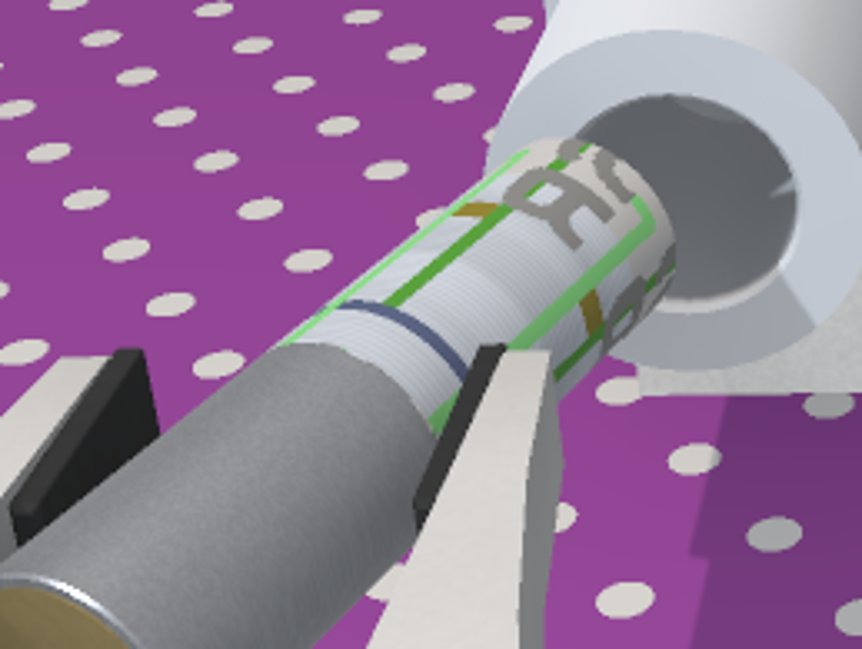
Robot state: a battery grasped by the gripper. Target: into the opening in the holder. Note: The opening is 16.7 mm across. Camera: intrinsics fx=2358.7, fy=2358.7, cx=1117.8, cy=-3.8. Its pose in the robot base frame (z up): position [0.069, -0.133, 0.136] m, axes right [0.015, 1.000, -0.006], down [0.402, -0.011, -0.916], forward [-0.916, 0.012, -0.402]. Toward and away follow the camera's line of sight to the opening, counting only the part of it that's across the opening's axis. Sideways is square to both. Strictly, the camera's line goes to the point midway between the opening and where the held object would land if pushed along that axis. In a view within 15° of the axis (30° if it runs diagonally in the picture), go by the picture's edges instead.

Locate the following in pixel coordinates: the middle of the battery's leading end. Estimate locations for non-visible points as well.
[587, 227]

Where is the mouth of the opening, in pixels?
[678, 206]

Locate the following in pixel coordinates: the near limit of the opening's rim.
[714, 107]

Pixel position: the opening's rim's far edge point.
[643, 301]

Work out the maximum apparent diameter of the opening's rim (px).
239

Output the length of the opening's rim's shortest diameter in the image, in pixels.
205

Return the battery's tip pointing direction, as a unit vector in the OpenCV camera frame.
[0.34, -0.39, 0.85]

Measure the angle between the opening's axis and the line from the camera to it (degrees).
30

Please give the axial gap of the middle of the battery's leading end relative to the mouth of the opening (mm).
3.0

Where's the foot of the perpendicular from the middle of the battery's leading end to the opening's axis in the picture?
[671, 227]

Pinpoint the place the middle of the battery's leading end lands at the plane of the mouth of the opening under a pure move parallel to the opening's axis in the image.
[596, 206]

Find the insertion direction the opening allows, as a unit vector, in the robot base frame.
[-1.00, 0.00, 0.00]

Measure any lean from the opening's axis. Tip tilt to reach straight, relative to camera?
9° away from the camera.

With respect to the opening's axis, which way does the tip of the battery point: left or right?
right

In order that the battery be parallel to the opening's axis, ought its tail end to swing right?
yes

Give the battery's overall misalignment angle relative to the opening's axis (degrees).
21
